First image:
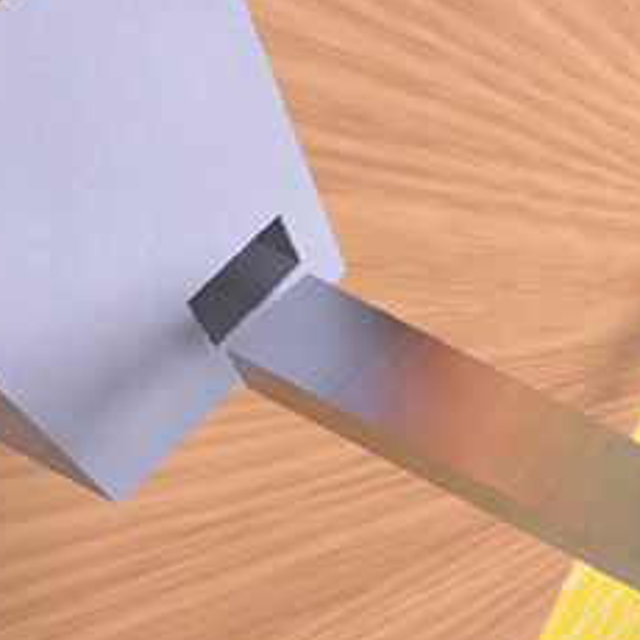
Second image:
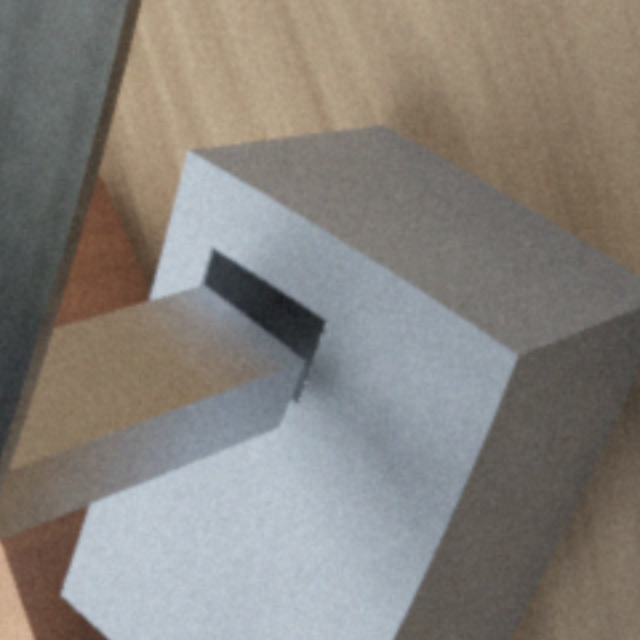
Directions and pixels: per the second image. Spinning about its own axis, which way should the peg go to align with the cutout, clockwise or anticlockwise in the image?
It should go anticlockwise.
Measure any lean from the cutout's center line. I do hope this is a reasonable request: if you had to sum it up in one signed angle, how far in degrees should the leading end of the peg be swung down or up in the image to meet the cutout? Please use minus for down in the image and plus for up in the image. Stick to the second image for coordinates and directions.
-2°
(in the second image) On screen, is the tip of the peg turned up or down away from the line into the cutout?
up
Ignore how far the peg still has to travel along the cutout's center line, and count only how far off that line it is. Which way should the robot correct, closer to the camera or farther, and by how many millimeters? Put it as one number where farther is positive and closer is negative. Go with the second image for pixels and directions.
+2 mm
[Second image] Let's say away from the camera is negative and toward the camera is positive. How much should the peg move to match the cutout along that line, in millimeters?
-2 mm
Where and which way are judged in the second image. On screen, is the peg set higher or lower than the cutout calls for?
lower
